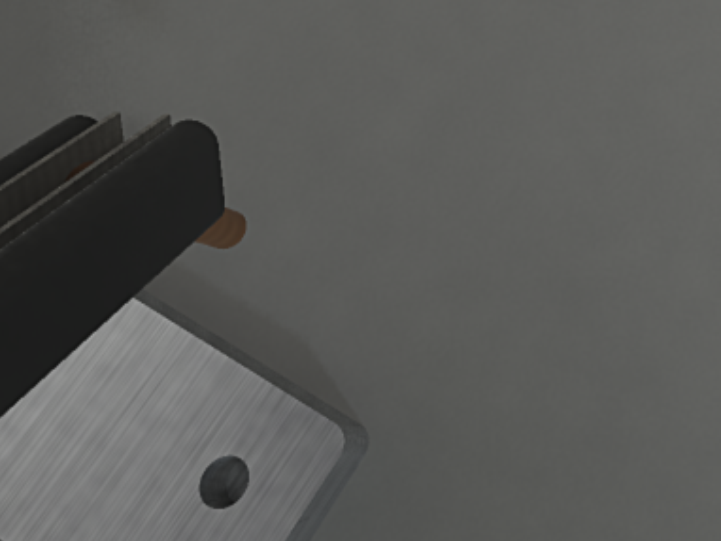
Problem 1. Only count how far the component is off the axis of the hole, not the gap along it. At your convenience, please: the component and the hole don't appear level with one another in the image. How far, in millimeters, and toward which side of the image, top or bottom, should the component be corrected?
Toward the bottom, 27.1 mm

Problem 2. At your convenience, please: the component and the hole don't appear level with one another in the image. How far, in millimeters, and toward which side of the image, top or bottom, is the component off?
Toward the top, 27.1 mm

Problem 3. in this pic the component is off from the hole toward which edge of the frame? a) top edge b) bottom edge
a
